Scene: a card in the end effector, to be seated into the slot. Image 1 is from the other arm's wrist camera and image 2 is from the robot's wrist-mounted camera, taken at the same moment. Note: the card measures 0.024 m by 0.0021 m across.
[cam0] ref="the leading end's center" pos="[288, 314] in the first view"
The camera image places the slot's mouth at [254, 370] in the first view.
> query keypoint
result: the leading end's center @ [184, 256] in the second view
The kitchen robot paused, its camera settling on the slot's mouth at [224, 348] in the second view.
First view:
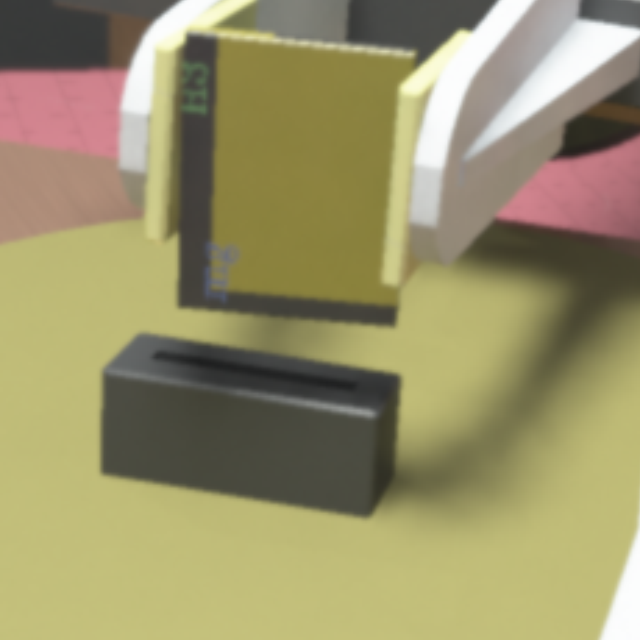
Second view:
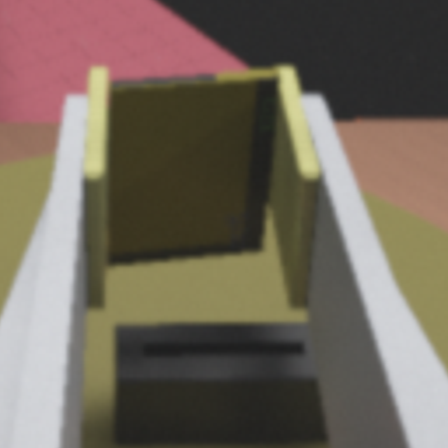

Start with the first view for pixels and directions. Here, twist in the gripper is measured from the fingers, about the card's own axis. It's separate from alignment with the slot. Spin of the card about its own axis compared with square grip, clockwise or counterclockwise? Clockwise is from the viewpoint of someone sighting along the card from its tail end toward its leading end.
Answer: Counterclockwise
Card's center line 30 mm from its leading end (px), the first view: [300, 57]
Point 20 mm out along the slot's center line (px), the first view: [262, 213]
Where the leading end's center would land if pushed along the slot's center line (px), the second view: [181, 312]
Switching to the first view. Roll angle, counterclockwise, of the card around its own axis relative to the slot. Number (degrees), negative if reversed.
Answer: 7.7
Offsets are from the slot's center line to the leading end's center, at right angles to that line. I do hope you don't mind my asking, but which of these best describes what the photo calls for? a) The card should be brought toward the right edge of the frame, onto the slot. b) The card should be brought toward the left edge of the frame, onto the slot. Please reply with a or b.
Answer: b
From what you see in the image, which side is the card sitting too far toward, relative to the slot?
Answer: The right
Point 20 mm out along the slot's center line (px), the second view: [232, 246]
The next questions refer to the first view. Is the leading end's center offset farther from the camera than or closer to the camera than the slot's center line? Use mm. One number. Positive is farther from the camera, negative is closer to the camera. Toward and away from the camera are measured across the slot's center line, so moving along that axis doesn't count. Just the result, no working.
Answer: -8.7
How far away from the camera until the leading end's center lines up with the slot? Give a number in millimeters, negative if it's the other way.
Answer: 8.7
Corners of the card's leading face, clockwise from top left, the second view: [105, 258], [259, 243], [263, 253], [107, 268]
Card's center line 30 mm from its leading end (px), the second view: [195, 89]
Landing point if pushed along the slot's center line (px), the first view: [283, 406]
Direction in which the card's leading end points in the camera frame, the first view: [-0.12, 0.94, 0.31]
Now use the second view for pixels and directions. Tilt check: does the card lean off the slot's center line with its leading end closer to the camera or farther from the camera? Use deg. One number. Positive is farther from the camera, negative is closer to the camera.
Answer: -0.1
